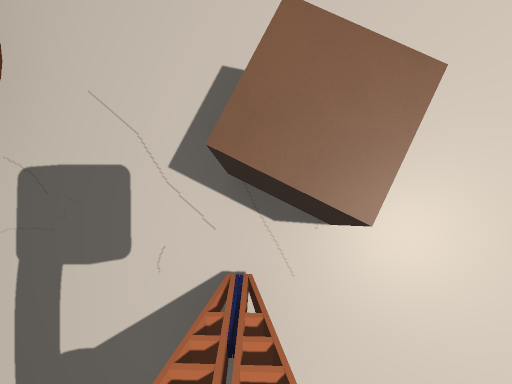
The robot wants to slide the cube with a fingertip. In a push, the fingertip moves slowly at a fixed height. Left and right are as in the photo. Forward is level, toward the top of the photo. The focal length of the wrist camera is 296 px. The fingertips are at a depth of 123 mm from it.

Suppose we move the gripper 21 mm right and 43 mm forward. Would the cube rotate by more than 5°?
No

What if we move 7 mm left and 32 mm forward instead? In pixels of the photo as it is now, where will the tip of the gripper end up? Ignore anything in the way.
[224, 203]

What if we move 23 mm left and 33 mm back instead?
[183, 363]
